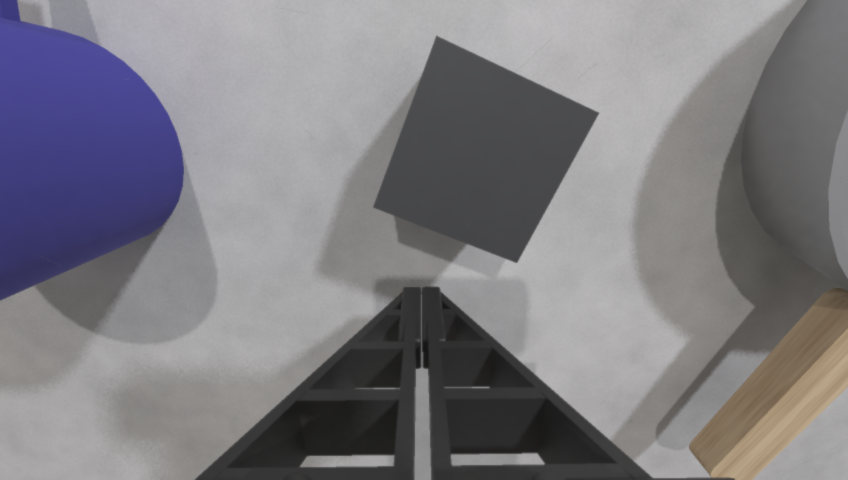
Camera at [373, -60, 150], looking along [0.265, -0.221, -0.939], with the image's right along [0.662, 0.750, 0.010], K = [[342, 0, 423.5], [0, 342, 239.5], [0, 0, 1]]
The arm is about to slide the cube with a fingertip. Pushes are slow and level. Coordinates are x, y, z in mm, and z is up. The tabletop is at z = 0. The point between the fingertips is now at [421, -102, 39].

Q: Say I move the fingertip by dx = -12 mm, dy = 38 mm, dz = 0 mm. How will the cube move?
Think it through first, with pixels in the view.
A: The push goes from [421, 298] to [482, 209].
In the view, it goes mostly up.
The center of mass is at [469, 153]. Projected to the push's height, it's at [475, 157].
The push's line passes right of the center of mass.
Pushing up, right of the center of mass, turns it counterclockwise.
Answer: It slides, and turns counterclockwise by about 20° (seen from above).
